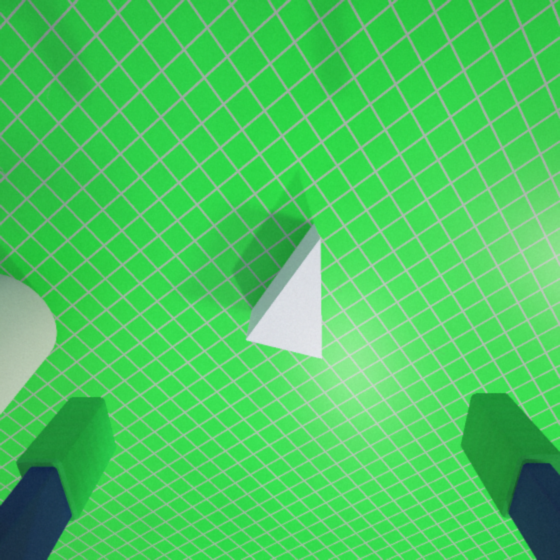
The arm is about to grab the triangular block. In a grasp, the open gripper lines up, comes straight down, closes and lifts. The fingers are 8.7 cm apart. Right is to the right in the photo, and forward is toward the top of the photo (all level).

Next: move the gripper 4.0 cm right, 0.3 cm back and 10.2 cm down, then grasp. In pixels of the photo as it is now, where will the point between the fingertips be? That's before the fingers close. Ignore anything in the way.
(360, 283)

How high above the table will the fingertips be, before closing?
0.4 cm

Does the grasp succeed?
No.

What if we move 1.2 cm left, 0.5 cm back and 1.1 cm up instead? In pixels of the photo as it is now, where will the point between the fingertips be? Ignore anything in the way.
(231, 475)

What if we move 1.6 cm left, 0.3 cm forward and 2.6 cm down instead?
(234, 355)

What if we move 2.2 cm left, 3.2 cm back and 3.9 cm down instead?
(226, 413)

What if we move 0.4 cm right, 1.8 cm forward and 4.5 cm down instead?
(296, 286)

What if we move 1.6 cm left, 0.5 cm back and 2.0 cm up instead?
(206, 515)
